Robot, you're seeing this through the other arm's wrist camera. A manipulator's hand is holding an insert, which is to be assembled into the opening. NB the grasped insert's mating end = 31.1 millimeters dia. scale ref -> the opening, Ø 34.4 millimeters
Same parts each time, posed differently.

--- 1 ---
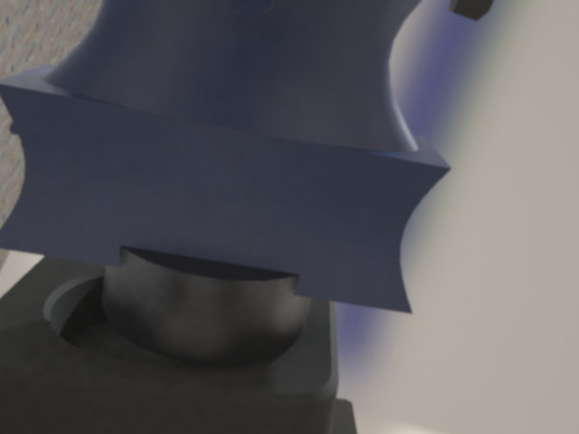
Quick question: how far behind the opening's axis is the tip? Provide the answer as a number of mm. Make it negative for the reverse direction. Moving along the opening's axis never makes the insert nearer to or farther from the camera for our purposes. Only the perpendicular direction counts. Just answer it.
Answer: -6
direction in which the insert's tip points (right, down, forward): [-0.20, 0.92, 0.34]
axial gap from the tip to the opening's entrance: 1 mm

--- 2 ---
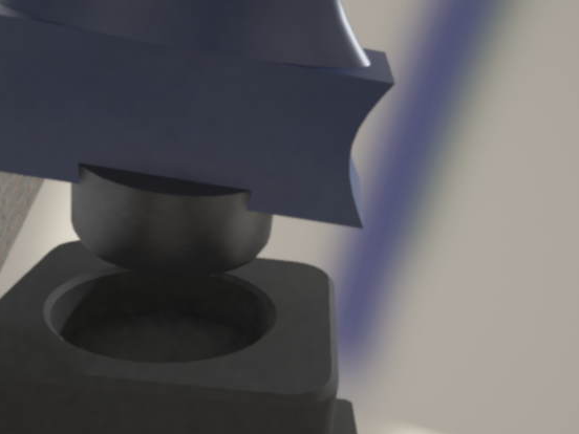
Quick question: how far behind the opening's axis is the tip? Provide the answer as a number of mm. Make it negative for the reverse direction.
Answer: 5
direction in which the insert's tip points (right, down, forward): [-0.17, 0.87, 0.46]
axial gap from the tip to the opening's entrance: 11 mm

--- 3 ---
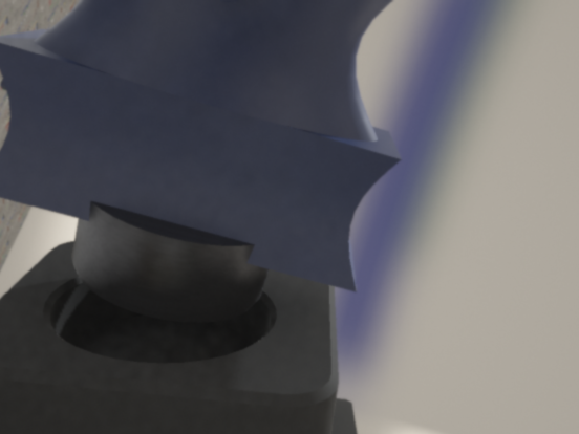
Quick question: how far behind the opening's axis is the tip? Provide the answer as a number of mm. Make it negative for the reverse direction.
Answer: 5
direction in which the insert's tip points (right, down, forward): [-0.28, 0.90, 0.34]
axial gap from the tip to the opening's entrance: 3 mm

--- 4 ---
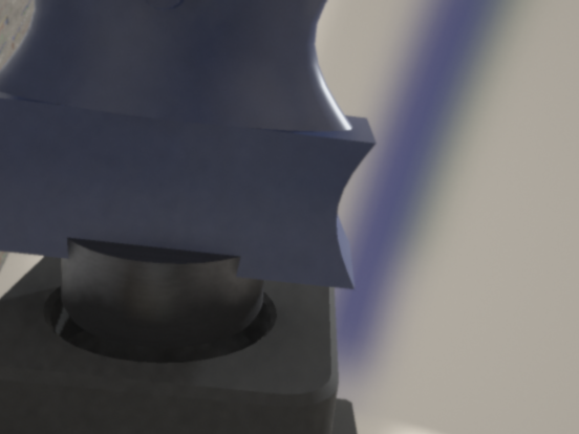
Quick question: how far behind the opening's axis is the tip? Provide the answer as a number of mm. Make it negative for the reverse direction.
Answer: 0
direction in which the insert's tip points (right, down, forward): [-0.12, 0.93, 0.34]
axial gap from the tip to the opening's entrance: 1 mm

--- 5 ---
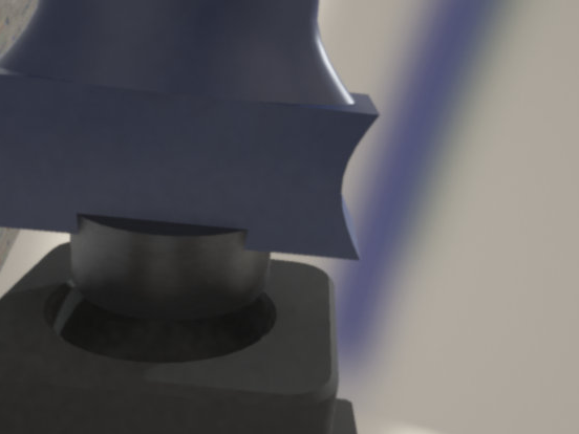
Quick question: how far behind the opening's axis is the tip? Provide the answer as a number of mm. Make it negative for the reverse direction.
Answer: 3
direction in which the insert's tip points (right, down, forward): [-0.11, 0.93, 0.35]
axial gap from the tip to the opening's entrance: 3 mm

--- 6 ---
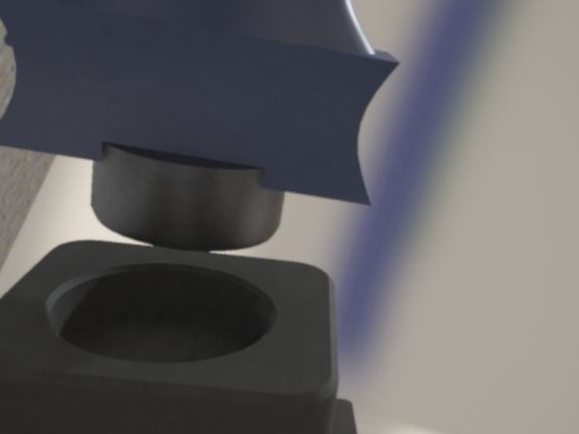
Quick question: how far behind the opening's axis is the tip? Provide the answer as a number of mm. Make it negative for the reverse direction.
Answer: 9
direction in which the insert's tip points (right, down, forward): [-0.17, 0.92, 0.34]
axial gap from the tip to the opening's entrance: 12 mm

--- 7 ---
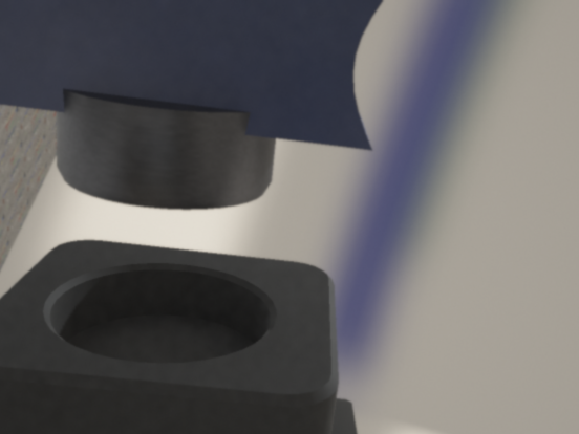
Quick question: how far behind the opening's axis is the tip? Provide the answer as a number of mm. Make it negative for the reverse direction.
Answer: 0
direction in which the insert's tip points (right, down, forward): [-0.13, 0.93, 0.34]
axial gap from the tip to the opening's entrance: 21 mm
